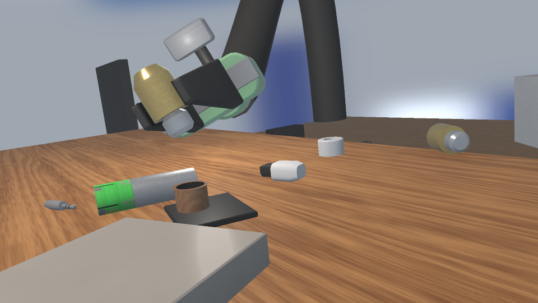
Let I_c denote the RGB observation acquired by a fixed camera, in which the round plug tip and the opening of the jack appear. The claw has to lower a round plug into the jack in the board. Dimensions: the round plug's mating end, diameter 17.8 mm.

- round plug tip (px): x=184, y=132
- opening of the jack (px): x=190, y=185
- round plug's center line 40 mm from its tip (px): x=149, y=77
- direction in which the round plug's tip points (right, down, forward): [0.51, 0.85, 0.10]
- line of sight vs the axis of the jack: 77 degrees
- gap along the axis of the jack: 34 mm
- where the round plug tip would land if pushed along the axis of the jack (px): x=191, y=184
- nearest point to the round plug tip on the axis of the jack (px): x=182, y=133
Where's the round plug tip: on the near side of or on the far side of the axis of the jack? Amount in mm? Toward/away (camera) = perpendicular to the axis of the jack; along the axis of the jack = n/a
Hard to tell from this view: somewhere between 6 mm to the near side and 6 mm to the far side. I'd look again from closer, or from another side.
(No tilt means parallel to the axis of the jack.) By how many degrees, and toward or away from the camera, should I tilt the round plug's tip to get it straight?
9 degrees, away from the camera.
